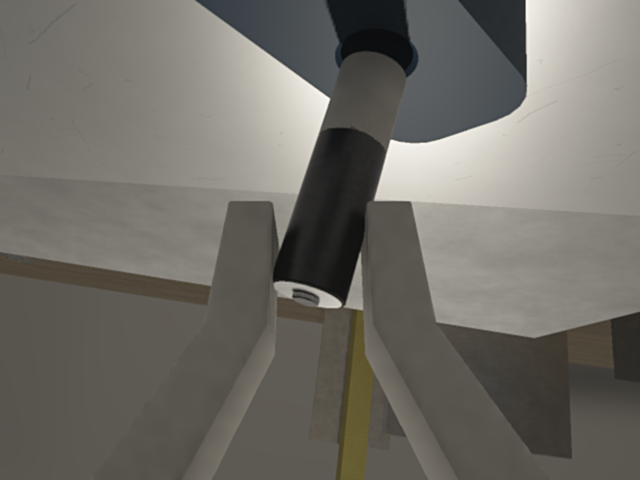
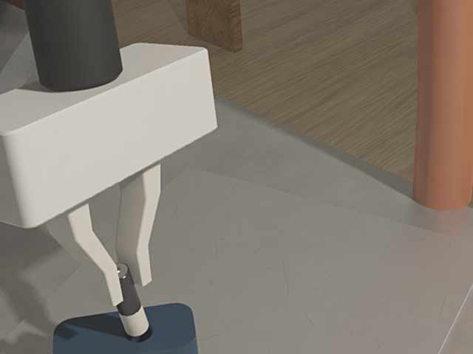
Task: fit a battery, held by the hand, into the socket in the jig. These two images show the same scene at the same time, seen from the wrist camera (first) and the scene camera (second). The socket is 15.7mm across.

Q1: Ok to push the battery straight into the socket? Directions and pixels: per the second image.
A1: Not yet. Tilt the battery's tail end 7.1° right and 5.3° away from the camera, pivoting on its tip. Then slide it straight in.
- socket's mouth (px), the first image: (376, 59)
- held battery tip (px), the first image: (373, 74)
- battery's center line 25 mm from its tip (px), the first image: (343, 175)
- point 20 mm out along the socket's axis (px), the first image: (367, 139)
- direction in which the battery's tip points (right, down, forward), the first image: [0.27, -0.90, 0.34]
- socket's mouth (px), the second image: (138, 332)
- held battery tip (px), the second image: (137, 327)
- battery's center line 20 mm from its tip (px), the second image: (129, 305)
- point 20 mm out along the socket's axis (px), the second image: (134, 307)
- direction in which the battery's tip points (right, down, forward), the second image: [0.16, 0.75, 0.64]
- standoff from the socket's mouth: 4.2 mm
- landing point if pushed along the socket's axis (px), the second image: (137, 332)
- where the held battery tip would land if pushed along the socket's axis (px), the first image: (375, 58)

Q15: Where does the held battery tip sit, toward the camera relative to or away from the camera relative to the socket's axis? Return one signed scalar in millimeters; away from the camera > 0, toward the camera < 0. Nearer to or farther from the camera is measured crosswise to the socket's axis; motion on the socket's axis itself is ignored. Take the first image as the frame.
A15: -0.2
